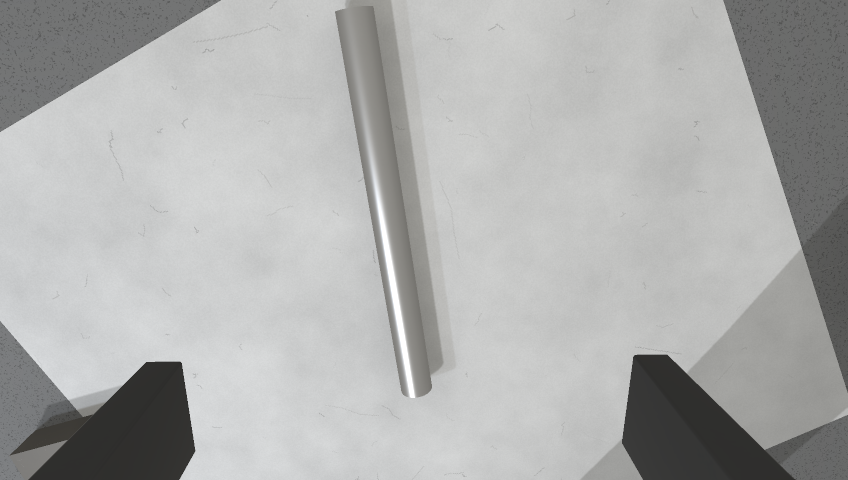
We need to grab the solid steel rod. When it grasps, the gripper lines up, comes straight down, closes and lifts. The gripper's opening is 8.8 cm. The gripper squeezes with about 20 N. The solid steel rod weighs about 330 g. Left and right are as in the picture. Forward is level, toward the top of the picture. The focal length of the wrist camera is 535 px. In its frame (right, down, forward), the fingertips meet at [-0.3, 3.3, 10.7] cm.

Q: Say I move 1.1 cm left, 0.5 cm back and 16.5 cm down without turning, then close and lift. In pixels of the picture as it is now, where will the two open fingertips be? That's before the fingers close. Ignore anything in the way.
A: [296, 215] and [474, 214]

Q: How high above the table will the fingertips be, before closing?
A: 0.4 cm

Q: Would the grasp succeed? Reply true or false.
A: true

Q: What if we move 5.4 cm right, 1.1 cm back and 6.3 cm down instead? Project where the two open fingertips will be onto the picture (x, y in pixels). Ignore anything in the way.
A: [441, 315] and [711, 312]

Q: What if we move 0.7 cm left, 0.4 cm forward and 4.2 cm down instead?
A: [219, 303] and [542, 299]

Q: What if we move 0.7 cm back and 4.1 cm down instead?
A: [250, 339] and [567, 335]

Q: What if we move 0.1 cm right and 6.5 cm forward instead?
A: [144, 63] and [681, 63]

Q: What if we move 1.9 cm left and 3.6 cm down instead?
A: [171, 325] and [505, 321]

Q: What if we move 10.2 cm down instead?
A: [293, 246] and [523, 244]
